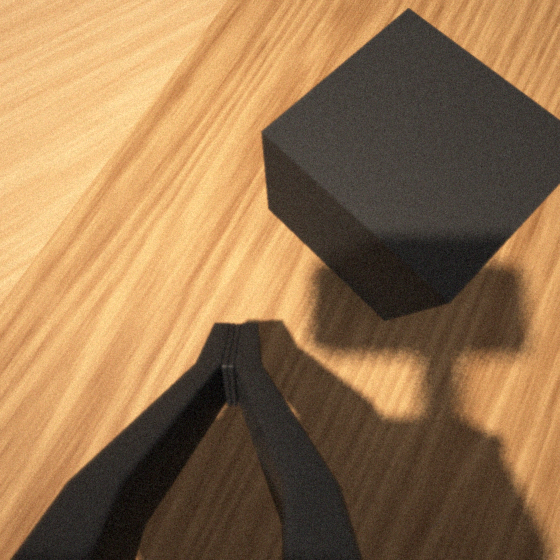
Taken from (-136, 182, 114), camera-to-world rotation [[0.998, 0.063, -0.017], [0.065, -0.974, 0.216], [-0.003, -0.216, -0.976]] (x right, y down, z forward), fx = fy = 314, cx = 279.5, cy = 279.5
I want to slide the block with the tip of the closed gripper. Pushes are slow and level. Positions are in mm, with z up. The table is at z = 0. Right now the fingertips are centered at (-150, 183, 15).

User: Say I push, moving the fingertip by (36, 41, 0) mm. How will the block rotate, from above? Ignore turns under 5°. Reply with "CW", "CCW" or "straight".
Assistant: straight

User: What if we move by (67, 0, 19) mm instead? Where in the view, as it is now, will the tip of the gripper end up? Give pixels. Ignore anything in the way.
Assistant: (497, 359)

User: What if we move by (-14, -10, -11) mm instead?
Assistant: (196, 371)

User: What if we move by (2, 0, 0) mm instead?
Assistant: (244, 343)

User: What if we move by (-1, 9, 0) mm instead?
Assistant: (238, 313)
